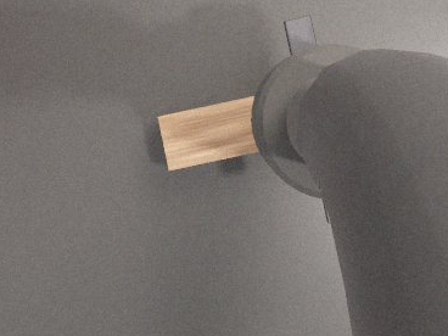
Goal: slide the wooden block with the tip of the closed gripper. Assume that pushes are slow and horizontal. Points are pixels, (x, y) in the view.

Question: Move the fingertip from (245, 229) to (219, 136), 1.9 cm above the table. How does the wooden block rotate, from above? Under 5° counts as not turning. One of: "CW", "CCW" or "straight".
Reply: straight
